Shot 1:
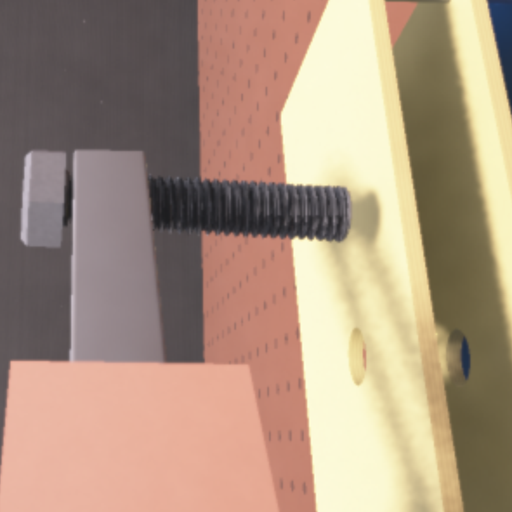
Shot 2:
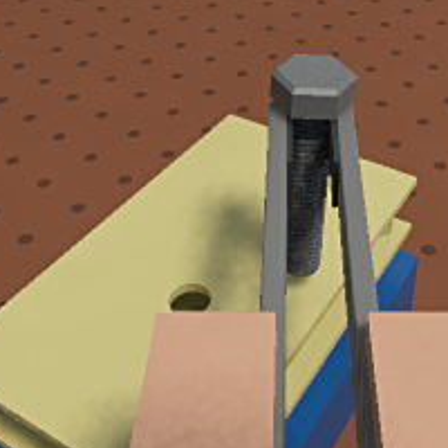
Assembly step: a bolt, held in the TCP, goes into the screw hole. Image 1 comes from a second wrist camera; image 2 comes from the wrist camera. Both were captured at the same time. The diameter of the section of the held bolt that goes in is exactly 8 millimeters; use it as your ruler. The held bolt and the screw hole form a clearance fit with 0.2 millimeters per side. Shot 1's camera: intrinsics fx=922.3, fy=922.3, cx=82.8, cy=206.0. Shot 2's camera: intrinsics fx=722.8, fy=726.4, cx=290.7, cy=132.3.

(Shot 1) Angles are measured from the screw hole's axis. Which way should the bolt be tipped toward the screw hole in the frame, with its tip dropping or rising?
rising

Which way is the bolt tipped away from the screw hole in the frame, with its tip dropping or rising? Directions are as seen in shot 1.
dropping

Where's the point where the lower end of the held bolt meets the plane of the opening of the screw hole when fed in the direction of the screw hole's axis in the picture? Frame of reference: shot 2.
[300, 280]

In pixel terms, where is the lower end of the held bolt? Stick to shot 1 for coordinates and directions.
[343, 214]

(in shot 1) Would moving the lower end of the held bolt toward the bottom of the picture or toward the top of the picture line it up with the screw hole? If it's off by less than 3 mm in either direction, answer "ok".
Down

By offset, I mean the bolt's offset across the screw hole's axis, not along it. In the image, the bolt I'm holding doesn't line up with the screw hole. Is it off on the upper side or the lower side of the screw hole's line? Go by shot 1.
upper

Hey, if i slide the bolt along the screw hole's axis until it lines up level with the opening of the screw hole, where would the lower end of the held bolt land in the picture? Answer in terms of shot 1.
[378, 214]

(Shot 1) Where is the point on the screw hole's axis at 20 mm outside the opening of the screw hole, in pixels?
[220, 354]

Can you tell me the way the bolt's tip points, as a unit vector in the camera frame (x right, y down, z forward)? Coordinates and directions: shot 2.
[-0.05, 0.82, 0.57]

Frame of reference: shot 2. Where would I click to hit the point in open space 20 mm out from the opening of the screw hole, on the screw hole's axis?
[180, 223]

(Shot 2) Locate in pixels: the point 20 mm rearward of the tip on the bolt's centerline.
[306, 184]

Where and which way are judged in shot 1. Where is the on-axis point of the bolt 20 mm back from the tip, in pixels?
[198, 206]

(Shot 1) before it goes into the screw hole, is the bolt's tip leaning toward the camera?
no

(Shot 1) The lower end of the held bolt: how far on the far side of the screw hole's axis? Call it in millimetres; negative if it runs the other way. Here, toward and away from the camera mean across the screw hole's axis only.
-10

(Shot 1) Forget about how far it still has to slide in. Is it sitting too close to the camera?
Yes

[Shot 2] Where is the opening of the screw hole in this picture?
[189, 299]

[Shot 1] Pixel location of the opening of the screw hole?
[357, 356]

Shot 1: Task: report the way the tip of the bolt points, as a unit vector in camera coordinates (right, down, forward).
[1.00, 0.06, 0.04]

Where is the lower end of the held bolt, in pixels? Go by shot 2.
[300, 263]
